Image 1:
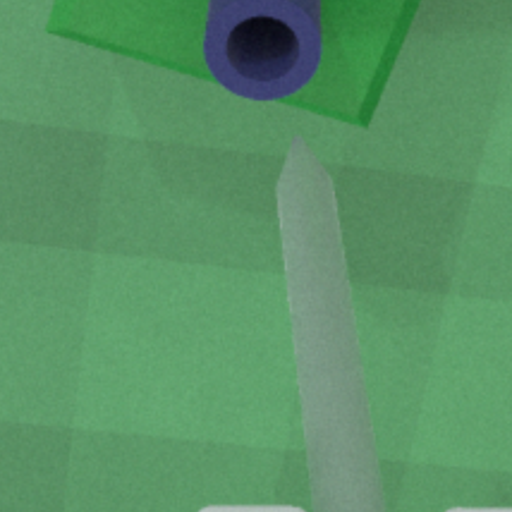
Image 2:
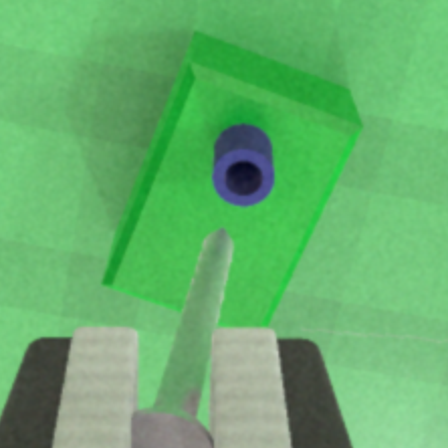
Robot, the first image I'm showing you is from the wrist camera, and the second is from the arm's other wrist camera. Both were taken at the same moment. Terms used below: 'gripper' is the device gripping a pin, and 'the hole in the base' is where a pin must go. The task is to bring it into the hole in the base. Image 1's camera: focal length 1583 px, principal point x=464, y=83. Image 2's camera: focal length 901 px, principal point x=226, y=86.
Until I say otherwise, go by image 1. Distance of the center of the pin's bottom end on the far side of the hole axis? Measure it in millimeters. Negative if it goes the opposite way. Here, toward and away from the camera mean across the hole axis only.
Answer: -0.6
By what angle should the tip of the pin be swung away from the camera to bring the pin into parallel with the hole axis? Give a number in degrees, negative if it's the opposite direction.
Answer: 6
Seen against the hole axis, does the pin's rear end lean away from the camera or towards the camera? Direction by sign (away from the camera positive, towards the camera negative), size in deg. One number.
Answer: 6
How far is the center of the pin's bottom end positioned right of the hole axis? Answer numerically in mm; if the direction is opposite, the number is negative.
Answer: 3.0
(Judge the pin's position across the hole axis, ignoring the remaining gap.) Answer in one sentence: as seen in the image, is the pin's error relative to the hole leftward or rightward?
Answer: Its error is rightward.
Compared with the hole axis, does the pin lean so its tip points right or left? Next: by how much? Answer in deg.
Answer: Left, 5 degrees
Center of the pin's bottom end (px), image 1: x=297, y=138
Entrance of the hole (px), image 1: x=262, y=48
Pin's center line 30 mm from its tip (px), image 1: x=338, y=429
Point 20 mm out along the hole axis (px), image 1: x=256, y=169
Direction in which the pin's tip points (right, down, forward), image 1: [-0.17, -0.56, 0.81]
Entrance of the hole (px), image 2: x=243, y=178
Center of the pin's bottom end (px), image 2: x=222, y=229
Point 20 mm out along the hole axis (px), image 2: x=244, y=239
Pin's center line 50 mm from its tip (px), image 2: x=168, y=437
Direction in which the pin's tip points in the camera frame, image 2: [0.09, -0.21, 0.97]
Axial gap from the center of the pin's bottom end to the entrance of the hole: 16.3 mm
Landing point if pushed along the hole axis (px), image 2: x=224, y=180
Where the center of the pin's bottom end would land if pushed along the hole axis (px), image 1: x=298, y=43
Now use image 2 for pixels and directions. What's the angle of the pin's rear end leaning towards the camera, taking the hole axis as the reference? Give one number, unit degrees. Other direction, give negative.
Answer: 7
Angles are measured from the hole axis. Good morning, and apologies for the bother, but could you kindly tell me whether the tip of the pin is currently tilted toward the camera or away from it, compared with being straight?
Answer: Away
